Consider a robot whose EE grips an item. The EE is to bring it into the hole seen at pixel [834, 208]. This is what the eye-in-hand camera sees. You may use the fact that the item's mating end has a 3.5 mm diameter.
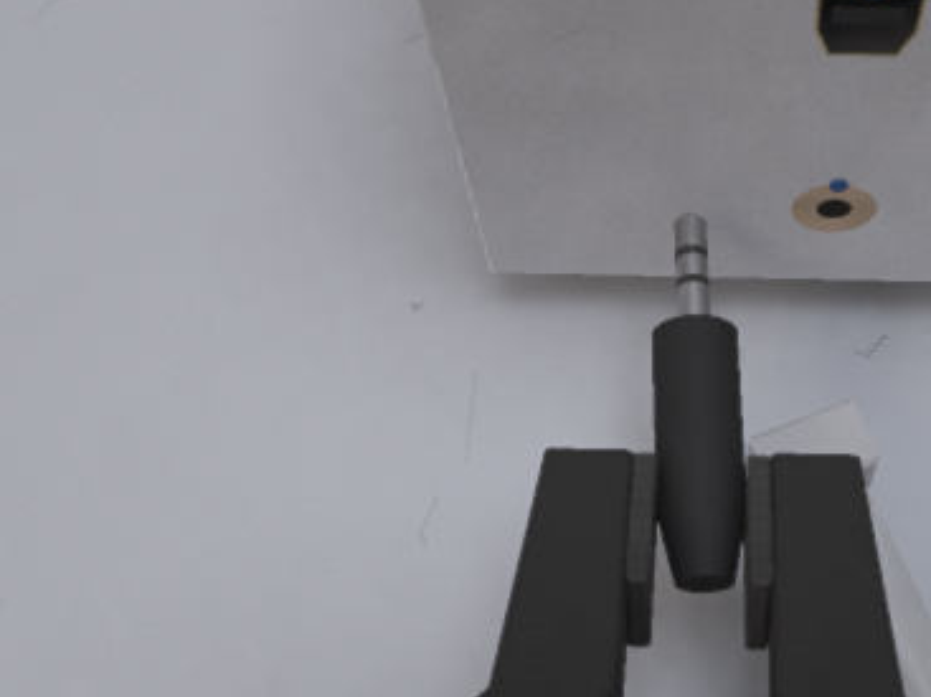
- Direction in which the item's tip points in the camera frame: [-0.03, -0.93, 0.37]

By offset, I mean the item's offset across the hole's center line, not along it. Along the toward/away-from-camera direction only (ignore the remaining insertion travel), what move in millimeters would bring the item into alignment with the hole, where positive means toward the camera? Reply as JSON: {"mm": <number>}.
{"mm": -1.9}

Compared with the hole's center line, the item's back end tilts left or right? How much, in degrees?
Right, 3°
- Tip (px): (690, 219)
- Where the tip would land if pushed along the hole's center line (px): (690, 200)
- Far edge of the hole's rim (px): (833, 218)
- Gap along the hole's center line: 2.4 mm

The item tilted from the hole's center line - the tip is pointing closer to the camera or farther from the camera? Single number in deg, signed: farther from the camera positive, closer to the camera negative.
0
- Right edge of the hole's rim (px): (852, 208)
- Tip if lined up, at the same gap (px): (834, 228)
